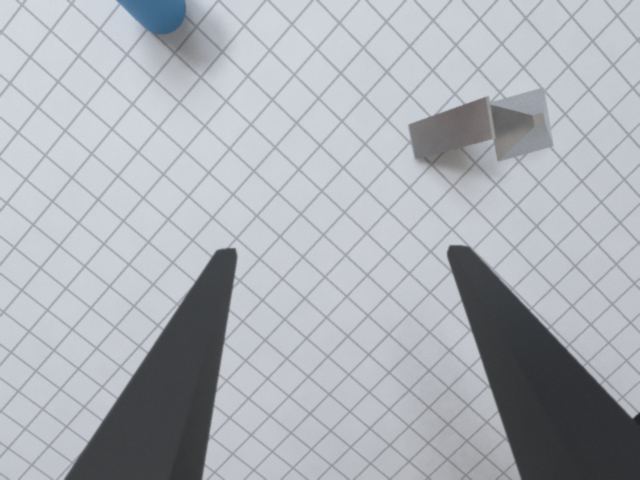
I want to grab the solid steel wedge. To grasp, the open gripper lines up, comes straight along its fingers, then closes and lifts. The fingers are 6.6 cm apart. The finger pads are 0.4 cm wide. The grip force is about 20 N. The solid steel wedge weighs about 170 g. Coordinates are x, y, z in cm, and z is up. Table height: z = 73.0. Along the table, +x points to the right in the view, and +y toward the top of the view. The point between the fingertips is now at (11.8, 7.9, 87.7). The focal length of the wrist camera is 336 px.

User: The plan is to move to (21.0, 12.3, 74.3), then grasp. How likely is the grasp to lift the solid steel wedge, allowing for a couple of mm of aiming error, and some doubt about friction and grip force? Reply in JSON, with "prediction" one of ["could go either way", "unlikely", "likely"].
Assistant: {"prediction": "unlikely"}

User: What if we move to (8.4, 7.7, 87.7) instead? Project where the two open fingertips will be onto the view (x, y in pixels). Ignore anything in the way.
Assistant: (126, 259) and (341, 256)

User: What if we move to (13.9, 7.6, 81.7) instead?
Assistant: (307, 236) and (441, 235)
